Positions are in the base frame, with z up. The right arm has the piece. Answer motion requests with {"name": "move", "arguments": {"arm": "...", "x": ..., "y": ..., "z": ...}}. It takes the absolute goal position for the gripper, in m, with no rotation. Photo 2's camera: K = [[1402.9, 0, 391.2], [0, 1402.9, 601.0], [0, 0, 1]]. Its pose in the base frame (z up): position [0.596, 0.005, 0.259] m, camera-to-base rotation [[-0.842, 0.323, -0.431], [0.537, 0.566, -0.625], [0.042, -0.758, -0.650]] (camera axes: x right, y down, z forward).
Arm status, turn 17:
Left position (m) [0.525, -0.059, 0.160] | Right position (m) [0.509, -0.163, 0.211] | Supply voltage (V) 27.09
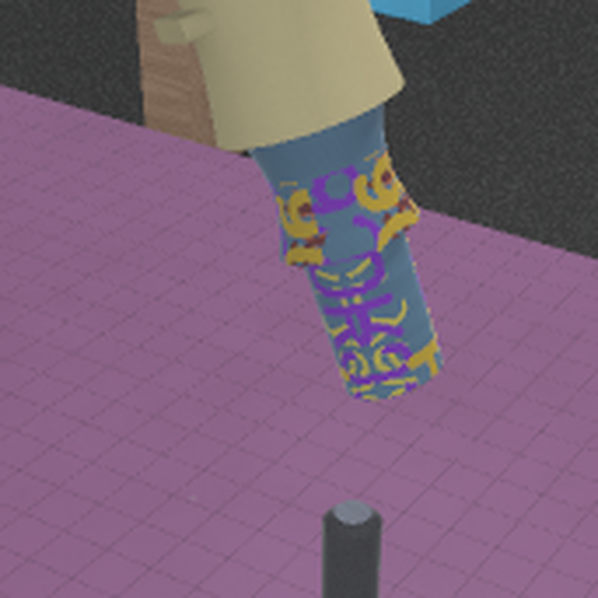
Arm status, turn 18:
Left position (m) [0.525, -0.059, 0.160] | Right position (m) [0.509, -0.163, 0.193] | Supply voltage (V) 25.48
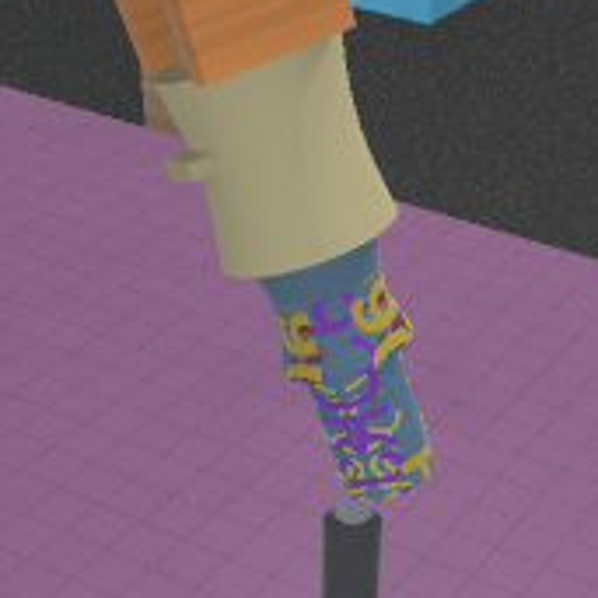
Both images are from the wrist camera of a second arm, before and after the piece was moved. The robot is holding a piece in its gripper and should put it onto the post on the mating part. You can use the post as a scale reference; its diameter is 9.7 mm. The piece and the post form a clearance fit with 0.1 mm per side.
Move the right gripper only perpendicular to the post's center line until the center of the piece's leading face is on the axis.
{"name": "move", "arguments": {"arm": "right", "x": 0.512, "y": -0.168, "z": 0.193}}
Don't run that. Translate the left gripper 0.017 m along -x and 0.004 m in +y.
{"name": "move", "arguments": {"arm": "left", "x": 0.508, "y": -0.055, "z": 0.160}}
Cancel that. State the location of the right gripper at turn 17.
[0.509, -0.163, 0.211]
